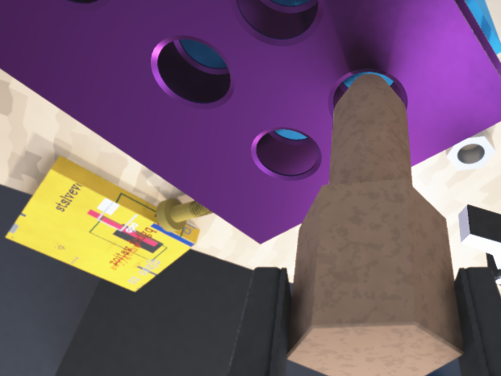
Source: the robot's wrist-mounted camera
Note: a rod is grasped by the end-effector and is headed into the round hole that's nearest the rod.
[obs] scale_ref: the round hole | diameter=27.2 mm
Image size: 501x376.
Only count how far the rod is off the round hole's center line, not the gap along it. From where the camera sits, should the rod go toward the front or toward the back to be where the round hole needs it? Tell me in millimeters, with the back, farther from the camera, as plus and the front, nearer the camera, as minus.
+9.0 mm
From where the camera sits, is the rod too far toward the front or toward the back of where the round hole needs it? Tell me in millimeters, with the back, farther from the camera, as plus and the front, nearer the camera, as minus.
-9.0 mm
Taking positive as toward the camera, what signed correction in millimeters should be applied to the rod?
-9.0 mm
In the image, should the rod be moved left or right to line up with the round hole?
Left
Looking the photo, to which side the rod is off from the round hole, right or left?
Right
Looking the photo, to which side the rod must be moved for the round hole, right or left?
Left
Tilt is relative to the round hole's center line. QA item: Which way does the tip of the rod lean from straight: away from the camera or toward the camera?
The tip leans 4° toward the camera.
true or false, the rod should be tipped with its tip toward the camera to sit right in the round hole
false
